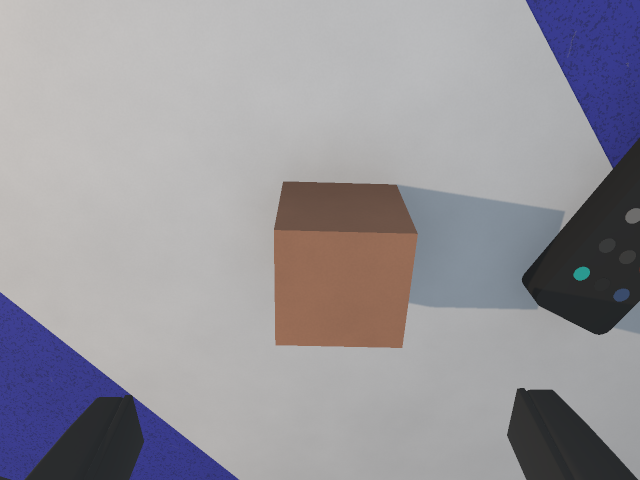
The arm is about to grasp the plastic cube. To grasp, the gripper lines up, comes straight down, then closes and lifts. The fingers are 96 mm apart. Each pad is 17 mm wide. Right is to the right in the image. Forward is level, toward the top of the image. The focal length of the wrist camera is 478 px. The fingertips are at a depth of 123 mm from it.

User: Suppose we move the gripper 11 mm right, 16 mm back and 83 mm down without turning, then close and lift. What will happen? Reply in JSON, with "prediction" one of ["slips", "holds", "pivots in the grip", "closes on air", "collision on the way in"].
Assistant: {"prediction": "holds"}
